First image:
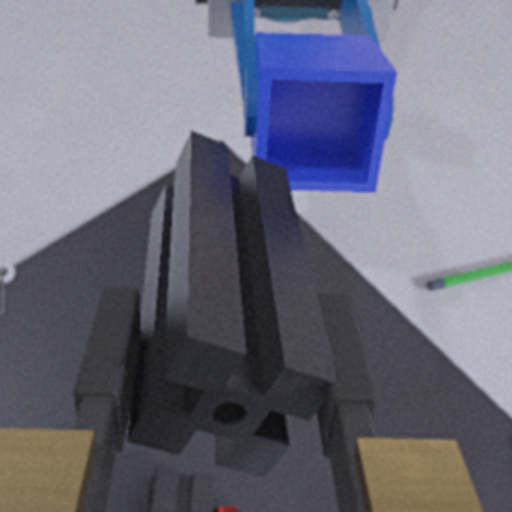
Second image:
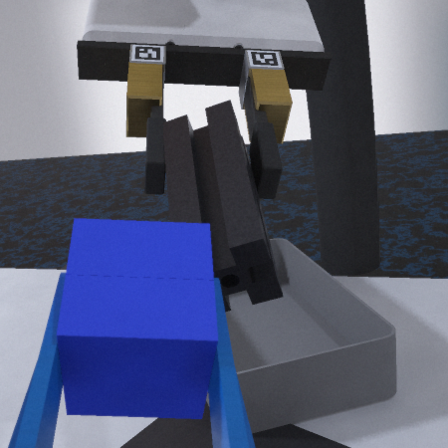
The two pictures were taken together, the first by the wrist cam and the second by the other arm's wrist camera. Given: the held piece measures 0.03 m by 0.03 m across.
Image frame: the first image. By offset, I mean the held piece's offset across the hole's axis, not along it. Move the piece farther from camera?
No

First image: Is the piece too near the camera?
No

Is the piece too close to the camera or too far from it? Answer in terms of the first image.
Too far

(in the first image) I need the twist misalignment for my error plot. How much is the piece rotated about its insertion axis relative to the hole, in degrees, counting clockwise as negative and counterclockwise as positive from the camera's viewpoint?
-23°

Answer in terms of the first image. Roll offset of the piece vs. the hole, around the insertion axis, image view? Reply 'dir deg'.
cw 23

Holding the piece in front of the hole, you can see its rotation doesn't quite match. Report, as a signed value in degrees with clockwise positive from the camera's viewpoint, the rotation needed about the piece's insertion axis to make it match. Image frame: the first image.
-23 degrees

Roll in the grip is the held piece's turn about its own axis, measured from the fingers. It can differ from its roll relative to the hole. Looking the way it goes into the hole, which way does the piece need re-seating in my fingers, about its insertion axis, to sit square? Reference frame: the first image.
Counterclockwise

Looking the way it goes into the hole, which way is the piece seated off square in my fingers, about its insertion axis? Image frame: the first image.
Clockwise

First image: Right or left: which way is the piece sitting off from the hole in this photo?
left

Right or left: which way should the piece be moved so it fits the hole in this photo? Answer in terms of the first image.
right

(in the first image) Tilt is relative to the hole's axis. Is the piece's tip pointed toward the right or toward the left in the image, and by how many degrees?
Toward the left, 2°

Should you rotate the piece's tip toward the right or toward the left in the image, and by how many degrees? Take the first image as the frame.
Toward the right, 2°

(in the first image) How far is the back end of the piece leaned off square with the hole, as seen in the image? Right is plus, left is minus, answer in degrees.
2°

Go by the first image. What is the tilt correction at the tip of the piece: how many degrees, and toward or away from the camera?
2° away from the camera

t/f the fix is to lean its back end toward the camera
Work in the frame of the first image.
true
